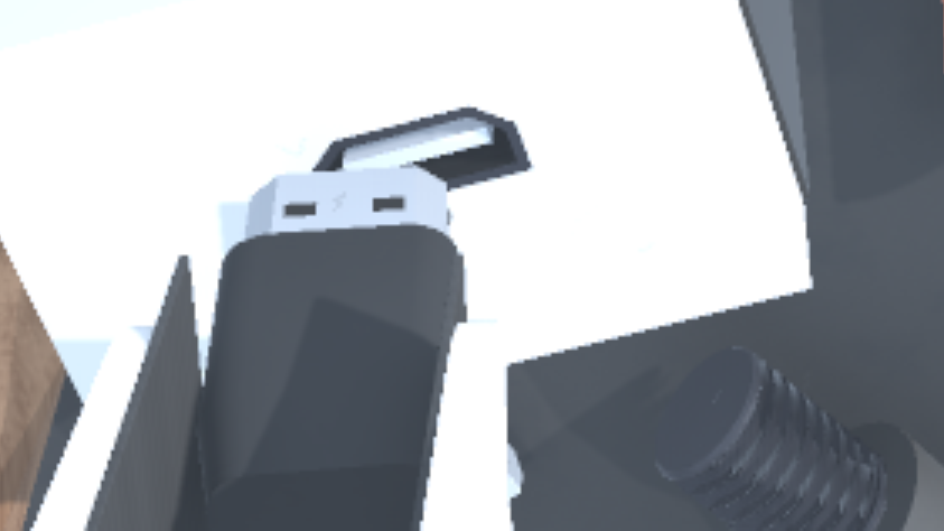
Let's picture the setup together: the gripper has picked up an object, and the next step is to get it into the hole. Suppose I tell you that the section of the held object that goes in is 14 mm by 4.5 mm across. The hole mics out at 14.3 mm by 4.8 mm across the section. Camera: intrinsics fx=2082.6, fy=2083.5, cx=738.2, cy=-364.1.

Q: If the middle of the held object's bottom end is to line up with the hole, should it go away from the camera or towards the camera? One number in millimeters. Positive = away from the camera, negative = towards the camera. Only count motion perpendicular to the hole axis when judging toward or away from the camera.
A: -2

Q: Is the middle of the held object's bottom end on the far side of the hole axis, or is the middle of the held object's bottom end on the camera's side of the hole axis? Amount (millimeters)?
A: 2 mm to the far side

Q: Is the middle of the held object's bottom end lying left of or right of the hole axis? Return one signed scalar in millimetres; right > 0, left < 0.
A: -4

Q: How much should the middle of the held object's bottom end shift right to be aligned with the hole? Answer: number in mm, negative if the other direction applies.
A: +4

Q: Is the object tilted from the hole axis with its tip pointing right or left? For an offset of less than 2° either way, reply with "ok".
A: left

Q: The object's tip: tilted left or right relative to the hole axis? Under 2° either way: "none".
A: left

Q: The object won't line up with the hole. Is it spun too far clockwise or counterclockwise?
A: It's spun 16.3° too far clockwise.

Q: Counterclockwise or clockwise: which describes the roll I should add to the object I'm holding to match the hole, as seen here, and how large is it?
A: Counterclockwise, 16.3°.

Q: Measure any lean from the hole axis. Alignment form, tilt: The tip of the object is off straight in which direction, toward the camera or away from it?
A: The tip is off straight by 2.2° toward the camera.

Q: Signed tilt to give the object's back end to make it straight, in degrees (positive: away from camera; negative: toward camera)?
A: -2.2°
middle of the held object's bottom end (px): (349, 192)
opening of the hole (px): (415, 159)
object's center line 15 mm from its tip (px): (338, 341)
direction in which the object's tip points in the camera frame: [-0.12, -0.42, 0.90]
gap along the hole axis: 3 mm
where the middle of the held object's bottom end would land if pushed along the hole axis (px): (355, 167)
